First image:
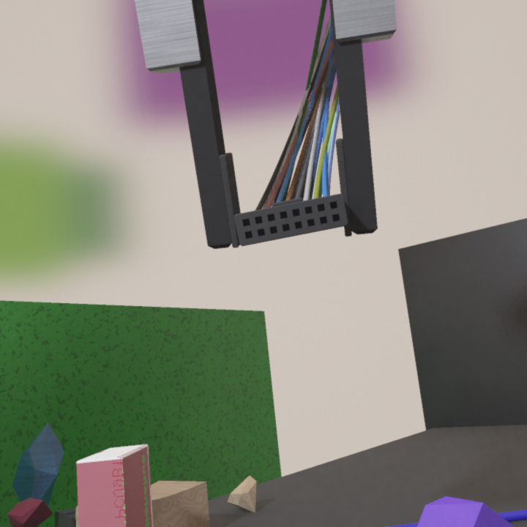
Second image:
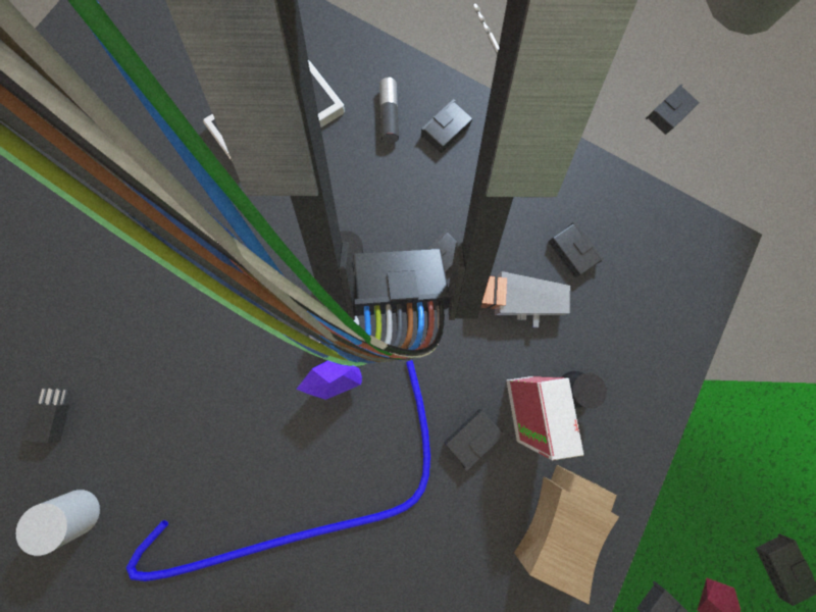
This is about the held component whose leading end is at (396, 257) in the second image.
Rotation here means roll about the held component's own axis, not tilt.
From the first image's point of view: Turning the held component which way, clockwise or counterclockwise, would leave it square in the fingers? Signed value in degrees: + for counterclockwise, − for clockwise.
-5
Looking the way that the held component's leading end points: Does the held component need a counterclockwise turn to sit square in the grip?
Yes
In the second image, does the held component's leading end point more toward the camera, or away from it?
Away
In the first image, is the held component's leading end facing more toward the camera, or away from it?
Toward
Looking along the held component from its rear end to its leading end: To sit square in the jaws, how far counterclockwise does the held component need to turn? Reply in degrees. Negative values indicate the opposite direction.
+5
